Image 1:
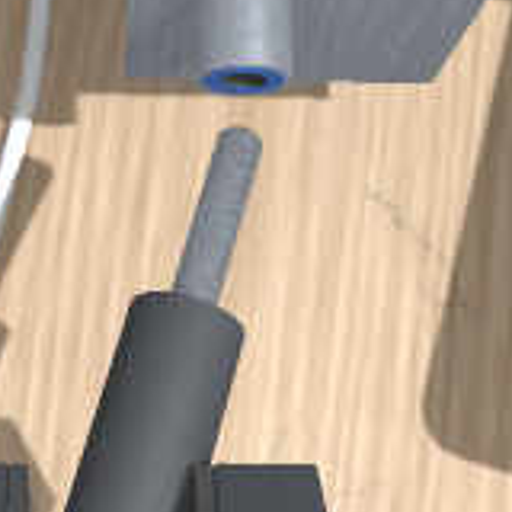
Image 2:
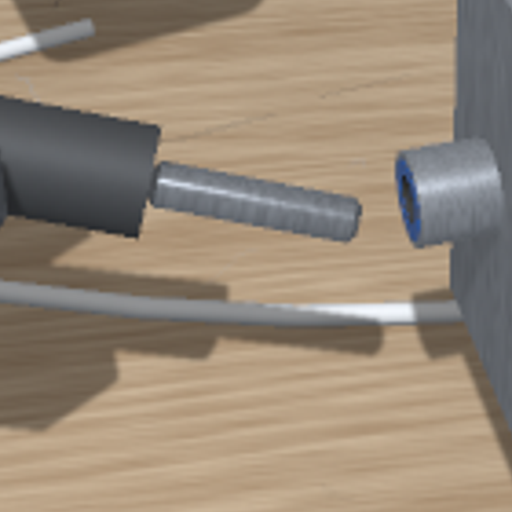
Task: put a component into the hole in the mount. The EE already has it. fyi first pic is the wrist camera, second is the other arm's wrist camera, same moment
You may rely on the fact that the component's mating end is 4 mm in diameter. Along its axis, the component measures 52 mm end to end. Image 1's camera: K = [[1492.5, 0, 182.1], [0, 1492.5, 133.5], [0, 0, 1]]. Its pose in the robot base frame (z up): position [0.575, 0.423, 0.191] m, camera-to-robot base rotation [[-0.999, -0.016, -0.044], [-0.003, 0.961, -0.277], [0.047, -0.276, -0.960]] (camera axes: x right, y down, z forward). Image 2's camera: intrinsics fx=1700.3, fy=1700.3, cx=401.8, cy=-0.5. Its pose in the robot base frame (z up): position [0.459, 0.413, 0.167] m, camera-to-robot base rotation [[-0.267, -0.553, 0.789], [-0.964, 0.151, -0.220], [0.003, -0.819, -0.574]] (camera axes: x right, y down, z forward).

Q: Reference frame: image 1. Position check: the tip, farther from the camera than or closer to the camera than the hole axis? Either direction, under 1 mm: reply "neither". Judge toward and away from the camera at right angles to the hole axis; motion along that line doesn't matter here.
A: Farther
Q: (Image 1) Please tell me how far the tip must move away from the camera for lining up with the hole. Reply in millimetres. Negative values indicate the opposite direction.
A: -1.4
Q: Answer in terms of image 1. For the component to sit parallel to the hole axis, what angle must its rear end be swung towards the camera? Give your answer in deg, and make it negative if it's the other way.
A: -15
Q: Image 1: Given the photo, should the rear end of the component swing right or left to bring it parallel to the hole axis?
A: Right
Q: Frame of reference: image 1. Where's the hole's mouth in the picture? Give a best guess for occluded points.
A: (243, 80)
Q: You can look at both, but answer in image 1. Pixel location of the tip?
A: (242, 135)
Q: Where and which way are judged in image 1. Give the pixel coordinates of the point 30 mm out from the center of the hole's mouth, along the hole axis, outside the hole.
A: (246, 433)
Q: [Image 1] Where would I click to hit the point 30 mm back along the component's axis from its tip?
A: (146, 459)
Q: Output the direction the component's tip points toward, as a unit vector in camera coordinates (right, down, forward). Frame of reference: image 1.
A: [0.27, -0.83, 0.49]
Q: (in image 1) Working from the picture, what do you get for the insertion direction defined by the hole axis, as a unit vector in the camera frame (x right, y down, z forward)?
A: [0.00, -0.96, 0.28]
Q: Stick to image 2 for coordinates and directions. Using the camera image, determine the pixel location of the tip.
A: (358, 221)
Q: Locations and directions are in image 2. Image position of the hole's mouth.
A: (408, 199)
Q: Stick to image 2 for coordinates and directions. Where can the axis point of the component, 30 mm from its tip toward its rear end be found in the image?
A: (8, 155)
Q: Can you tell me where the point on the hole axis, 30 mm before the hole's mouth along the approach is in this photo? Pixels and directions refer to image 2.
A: (56, 264)
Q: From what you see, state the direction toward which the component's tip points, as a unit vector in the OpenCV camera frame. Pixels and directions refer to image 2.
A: [0.97, 0.20, 0.12]
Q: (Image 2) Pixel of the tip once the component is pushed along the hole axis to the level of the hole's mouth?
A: (408, 212)
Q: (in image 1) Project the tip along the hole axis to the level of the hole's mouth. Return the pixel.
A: (242, 85)
